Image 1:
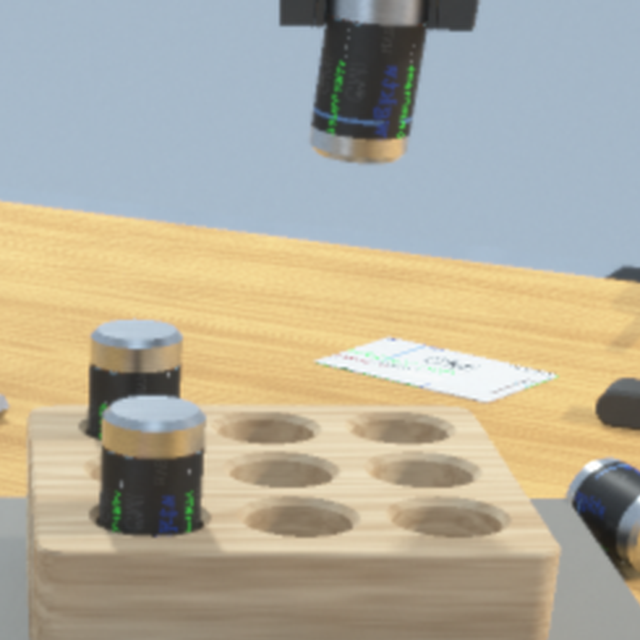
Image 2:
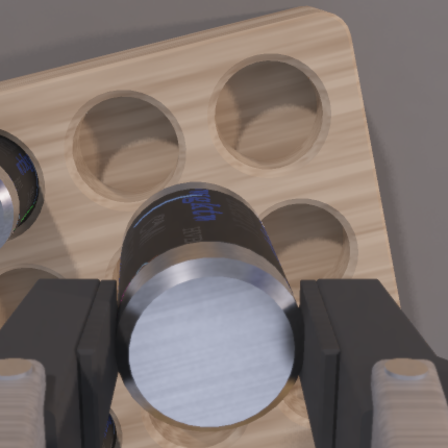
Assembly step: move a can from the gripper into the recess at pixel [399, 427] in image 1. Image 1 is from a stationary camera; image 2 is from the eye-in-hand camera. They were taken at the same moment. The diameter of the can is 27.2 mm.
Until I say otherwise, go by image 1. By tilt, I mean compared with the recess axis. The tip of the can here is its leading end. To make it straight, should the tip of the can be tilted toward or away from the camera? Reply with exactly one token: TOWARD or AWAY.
TOWARD
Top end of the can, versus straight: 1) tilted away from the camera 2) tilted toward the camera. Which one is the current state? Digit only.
2
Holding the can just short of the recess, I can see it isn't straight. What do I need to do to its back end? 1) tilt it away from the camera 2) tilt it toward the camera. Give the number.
1
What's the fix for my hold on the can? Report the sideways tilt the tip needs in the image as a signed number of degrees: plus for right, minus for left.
3.9°
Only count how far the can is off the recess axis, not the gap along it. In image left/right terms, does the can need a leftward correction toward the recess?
No
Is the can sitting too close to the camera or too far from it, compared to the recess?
Too close
